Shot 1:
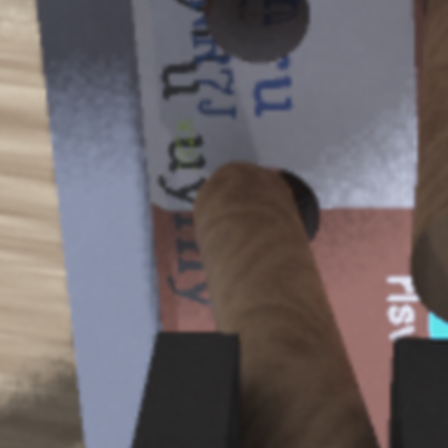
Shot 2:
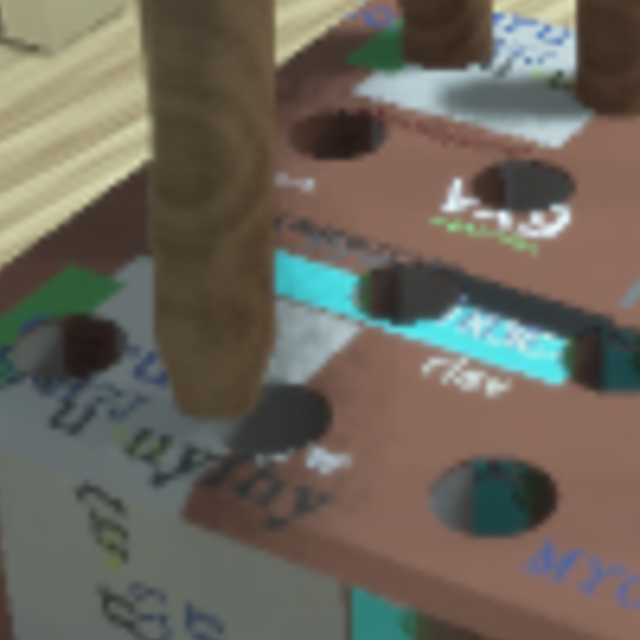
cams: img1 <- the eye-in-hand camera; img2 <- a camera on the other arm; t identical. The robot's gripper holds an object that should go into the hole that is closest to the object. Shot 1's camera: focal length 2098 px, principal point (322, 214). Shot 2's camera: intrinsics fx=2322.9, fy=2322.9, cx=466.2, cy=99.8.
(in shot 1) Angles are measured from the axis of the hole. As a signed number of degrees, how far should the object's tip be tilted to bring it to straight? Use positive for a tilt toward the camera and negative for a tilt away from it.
+7°
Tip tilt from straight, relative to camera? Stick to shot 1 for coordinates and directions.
7° away from the camera.
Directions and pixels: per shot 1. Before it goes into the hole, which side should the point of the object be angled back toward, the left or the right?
It should be angled back toward the right.
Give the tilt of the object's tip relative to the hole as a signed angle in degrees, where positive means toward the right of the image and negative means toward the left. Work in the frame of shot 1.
-10°
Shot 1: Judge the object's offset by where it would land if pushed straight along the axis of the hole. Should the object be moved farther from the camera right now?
Yes
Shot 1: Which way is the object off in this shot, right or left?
It's off to the left.
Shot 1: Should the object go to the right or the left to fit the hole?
It should go to the right.
